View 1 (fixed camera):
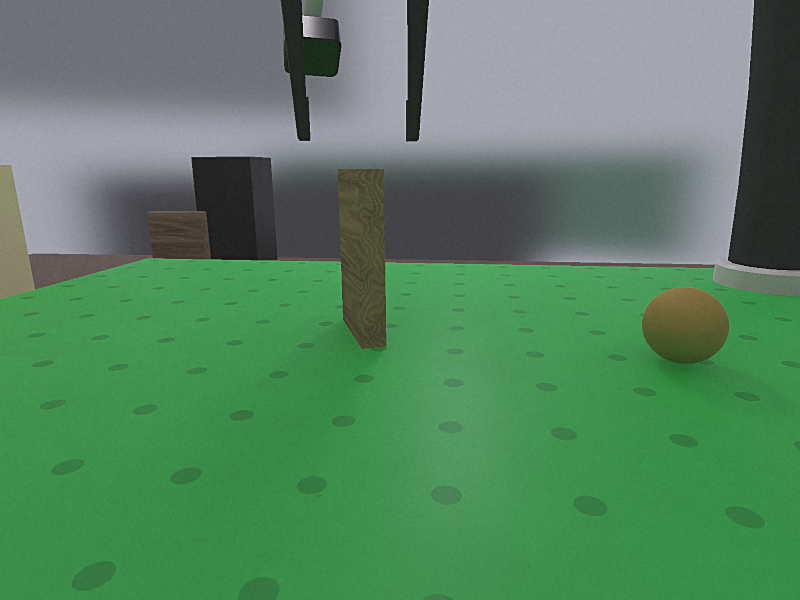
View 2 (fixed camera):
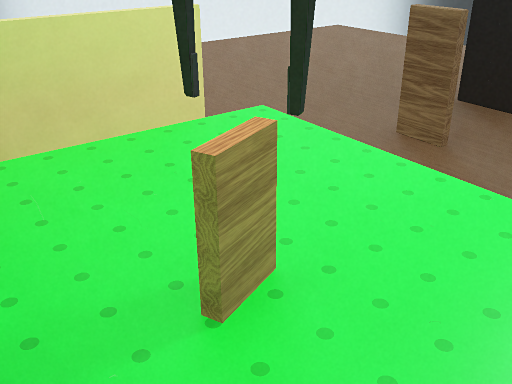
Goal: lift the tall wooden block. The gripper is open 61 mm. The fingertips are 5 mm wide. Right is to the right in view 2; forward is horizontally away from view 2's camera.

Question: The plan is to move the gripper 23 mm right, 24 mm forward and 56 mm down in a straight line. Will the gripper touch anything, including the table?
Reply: No.
